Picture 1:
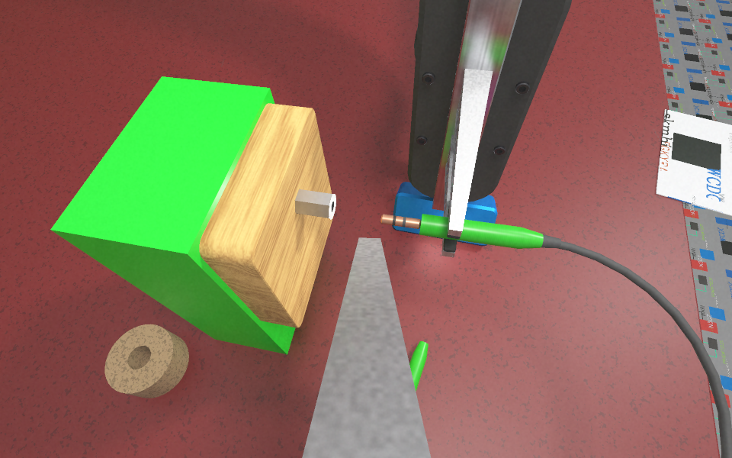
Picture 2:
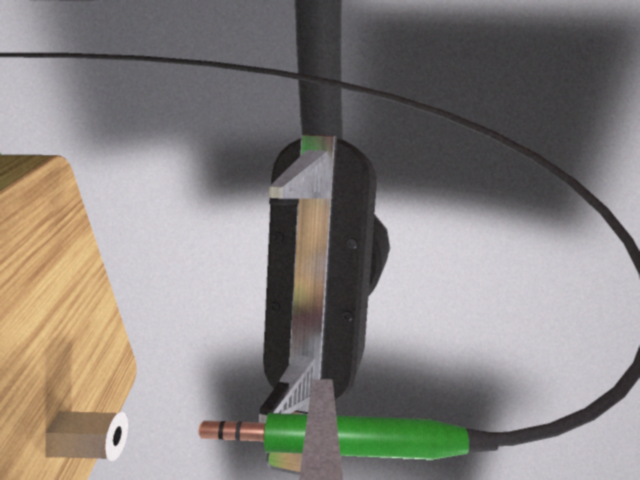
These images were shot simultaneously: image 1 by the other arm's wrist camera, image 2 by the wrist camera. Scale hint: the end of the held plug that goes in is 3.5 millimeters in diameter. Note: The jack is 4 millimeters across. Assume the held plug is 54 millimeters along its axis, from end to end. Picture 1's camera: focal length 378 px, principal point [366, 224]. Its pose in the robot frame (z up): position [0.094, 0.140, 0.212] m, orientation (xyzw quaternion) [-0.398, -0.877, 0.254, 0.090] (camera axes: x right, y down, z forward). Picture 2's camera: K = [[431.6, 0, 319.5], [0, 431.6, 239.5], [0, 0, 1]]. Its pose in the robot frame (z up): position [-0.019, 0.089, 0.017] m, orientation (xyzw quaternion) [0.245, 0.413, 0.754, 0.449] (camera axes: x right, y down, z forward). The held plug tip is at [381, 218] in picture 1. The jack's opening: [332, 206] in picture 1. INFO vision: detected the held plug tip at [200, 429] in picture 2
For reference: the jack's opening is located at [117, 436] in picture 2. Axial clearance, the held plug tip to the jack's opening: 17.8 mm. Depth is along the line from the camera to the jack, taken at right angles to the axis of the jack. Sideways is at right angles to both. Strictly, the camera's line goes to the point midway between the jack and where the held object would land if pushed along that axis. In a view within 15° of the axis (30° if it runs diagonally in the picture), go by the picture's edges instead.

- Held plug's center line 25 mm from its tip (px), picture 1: [452, 228]
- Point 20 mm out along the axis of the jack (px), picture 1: [387, 214]
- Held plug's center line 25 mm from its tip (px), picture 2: [320, 434]
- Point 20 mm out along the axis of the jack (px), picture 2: [211, 438]
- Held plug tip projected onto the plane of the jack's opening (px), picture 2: [115, 426]
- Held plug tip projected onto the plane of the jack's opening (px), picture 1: [332, 211]
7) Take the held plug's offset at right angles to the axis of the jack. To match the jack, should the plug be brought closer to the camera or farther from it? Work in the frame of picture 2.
Farther
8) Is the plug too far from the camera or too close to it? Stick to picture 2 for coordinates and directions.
Too close to the camera, by 2 mm.
